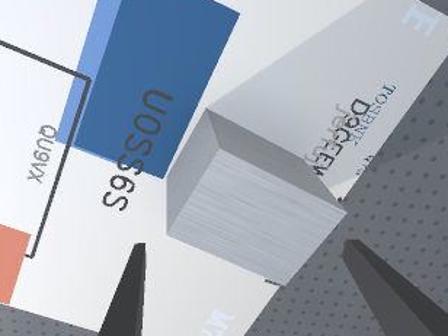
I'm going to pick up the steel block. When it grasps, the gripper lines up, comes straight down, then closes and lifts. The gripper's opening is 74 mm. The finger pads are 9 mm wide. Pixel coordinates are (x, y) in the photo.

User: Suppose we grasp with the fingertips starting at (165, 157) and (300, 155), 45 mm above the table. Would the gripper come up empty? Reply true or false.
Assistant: true
